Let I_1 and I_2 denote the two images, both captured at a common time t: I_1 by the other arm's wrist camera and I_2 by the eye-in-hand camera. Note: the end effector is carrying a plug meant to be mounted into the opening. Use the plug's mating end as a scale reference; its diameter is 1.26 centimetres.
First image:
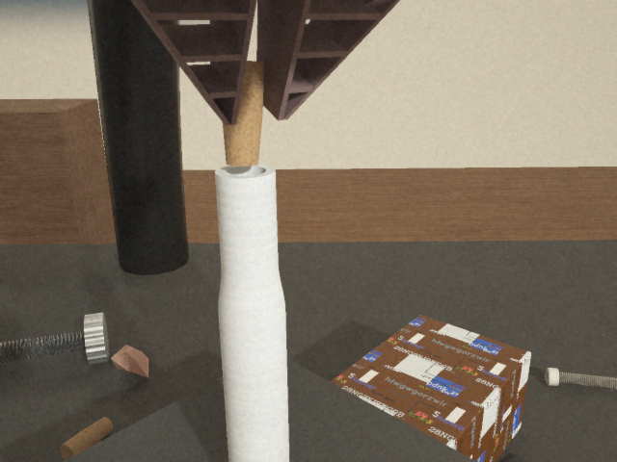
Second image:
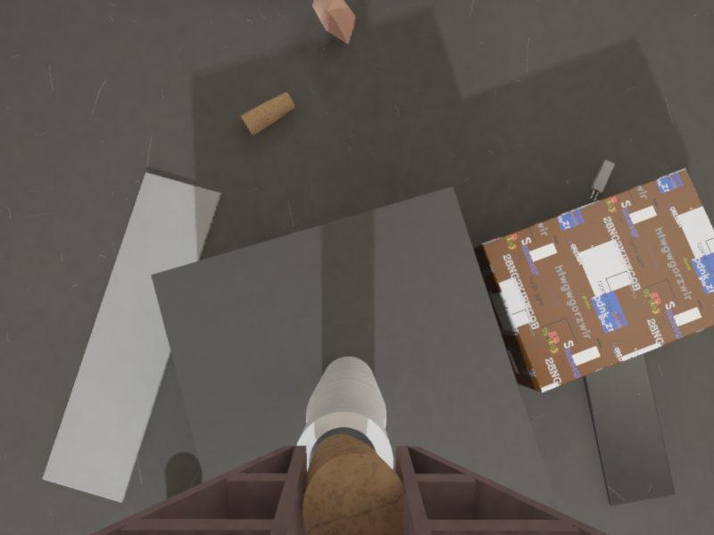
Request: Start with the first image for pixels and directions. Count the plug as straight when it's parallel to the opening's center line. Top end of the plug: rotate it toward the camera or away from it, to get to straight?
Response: Toward
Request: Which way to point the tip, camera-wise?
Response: Away from the camera.
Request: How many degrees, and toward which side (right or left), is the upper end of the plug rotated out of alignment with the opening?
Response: 3° to the right
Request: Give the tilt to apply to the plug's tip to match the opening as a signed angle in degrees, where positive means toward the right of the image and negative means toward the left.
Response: +3°
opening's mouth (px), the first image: (245, 170)
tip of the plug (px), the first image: (242, 164)
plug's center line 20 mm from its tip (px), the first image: (242, 98)
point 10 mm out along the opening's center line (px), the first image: (243, 139)
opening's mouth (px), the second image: (343, 462)
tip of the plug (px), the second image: (339, 461)
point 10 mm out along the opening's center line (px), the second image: (342, 478)
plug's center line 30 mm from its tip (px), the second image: (354, 506)
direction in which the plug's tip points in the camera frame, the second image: [-0.10, 0.18, 0.98]
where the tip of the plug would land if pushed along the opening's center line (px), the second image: (340, 458)
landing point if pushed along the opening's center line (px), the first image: (242, 170)
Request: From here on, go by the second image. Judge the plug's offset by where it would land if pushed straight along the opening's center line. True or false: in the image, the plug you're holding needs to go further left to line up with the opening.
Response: False
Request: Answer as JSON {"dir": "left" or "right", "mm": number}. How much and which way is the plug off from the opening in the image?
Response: {"dir": "left", "mm": 0.6}
